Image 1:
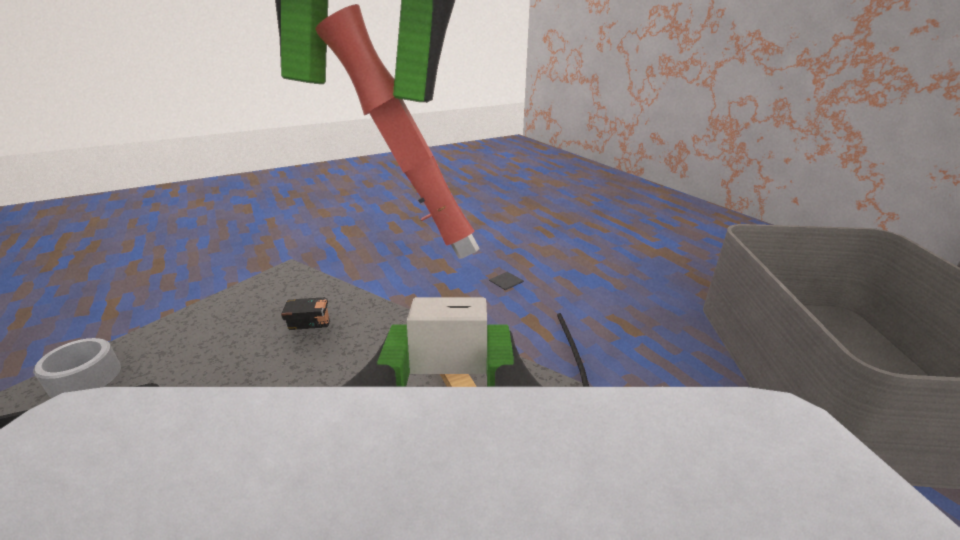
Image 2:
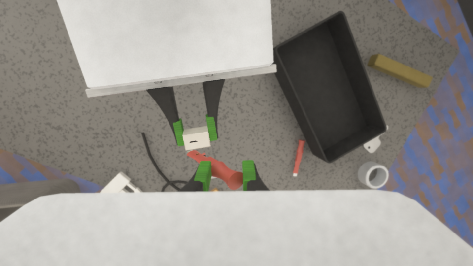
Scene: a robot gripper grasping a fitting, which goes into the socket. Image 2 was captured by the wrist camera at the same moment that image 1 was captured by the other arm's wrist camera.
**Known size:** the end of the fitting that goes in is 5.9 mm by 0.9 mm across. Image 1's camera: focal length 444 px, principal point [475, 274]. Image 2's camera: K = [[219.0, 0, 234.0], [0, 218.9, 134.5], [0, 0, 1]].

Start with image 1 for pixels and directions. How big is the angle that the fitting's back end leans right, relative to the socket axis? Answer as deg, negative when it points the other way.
-27.4
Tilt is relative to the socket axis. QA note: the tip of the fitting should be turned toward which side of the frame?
Left
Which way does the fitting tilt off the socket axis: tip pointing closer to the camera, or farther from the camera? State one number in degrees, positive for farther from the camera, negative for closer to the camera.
+0.2
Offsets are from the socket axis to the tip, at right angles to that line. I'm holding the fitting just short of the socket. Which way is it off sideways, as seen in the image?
Right.
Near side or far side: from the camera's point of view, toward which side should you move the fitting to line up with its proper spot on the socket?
Near side
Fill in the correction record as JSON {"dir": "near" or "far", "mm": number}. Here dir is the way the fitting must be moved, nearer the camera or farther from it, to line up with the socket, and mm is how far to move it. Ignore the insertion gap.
{"dir": "near", "mm": 2}
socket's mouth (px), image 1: [458, 307]
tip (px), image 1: [469, 254]
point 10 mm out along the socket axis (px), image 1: [458, 270]
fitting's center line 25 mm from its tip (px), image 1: [418, 163]
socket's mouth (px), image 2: [193, 141]
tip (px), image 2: [189, 151]
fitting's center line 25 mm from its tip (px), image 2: [205, 161]
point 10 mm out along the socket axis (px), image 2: [192, 146]
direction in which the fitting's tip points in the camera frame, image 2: [-0.58, -0.20, 0.79]
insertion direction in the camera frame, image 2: [-0.14, -0.33, 0.93]
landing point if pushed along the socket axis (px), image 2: [190, 144]
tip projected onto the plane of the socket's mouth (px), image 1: [469, 304]
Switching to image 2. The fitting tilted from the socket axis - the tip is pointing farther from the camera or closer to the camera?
farther
